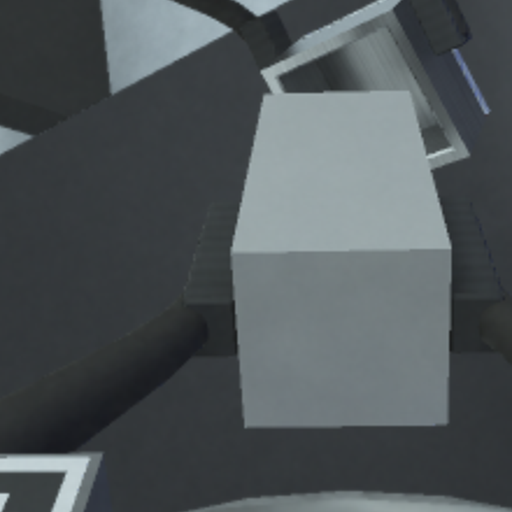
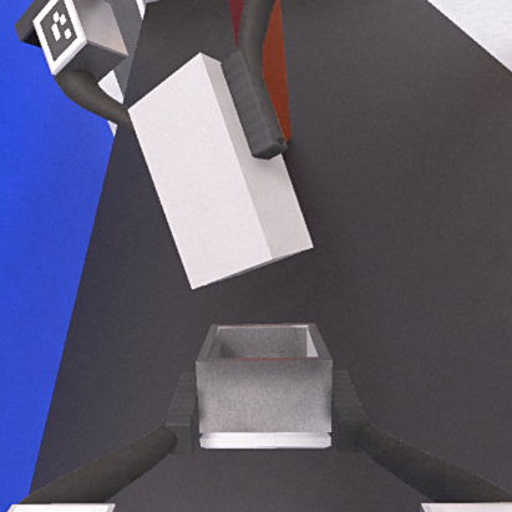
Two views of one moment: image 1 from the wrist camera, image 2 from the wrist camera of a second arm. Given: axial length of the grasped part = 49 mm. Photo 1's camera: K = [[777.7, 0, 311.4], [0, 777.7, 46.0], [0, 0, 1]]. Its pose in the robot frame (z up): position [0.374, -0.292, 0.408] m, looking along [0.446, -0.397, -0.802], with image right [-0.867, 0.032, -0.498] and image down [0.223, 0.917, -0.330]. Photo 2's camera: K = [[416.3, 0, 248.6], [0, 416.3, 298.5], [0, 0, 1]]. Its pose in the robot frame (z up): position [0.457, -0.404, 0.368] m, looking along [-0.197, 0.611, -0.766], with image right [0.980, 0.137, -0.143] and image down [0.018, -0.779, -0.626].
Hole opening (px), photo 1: x=361, y=112
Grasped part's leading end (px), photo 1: x=338, y=157
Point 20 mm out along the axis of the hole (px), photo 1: x=326, y=155
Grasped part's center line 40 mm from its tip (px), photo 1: x=342, y=297
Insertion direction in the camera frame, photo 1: [0.37, -0.32, 0.87]
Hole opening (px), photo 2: x=263, y=339
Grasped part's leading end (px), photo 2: x=254, y=267
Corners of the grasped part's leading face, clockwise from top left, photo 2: x=192, y=289, x=272, y=259, x=313, y=247, x=242, y=273
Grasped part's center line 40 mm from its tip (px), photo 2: x=204, y=125
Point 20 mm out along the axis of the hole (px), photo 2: x=262, y=268
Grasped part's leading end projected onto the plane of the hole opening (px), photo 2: x=256, y=338
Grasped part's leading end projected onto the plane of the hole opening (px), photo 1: x=371, y=113

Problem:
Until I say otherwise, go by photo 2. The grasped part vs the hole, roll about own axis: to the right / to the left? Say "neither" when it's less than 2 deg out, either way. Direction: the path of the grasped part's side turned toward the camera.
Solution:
Left

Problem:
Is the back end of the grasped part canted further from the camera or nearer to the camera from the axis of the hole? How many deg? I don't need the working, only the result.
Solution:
Further, 10 deg

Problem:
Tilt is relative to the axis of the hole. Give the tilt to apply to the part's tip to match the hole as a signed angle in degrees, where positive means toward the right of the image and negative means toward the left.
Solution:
-18°

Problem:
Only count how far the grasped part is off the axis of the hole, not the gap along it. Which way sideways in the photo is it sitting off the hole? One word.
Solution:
left
